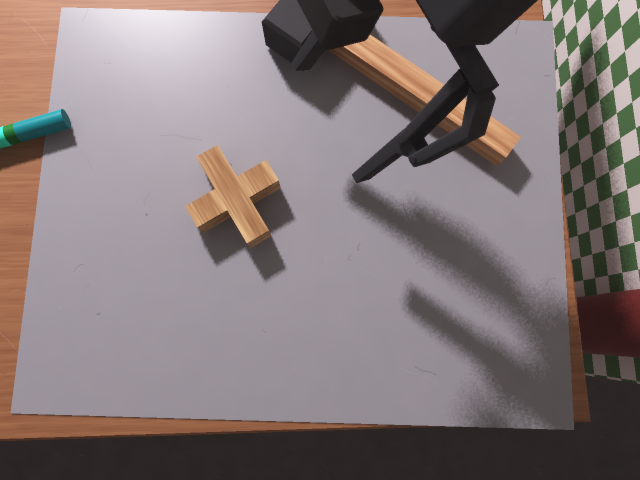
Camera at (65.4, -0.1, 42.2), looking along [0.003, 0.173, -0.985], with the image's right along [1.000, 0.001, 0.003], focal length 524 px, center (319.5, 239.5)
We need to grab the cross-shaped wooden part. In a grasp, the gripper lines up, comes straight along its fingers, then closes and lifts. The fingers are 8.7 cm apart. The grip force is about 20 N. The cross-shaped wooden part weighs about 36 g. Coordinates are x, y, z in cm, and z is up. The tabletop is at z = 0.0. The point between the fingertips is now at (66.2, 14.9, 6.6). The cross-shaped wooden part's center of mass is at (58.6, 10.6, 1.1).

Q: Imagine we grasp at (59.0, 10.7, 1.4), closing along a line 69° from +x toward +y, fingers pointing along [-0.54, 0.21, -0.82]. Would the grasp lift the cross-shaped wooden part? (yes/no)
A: yes
